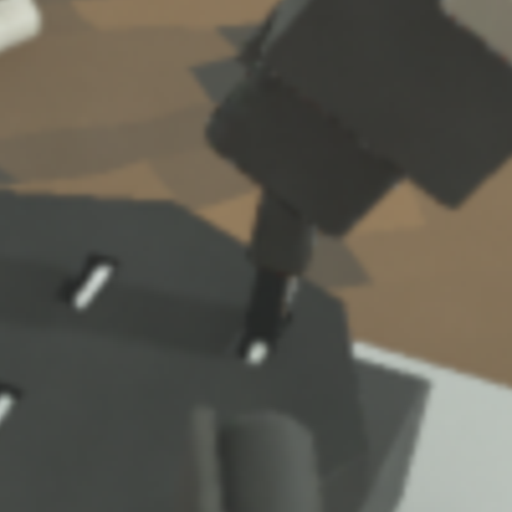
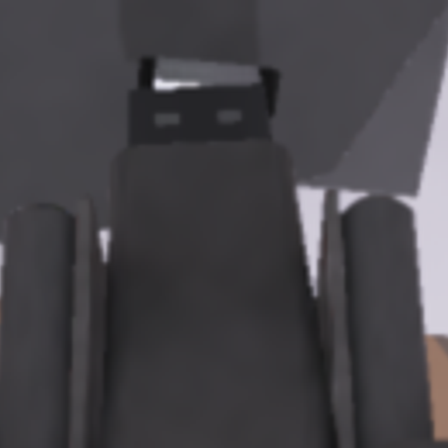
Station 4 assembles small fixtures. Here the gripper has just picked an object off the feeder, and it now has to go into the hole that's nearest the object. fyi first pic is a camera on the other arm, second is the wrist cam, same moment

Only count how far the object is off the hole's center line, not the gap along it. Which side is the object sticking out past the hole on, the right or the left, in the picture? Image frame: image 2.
left

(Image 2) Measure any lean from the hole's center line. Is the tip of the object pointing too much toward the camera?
Yes

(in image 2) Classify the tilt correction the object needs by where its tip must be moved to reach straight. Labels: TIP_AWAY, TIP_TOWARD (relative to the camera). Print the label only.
TIP_AWAY

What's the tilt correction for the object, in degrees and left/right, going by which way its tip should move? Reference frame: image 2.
2.5° right

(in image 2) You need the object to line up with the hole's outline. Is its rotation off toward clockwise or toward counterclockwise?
It's off toward counterclockwise.

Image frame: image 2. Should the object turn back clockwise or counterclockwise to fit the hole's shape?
clockwise
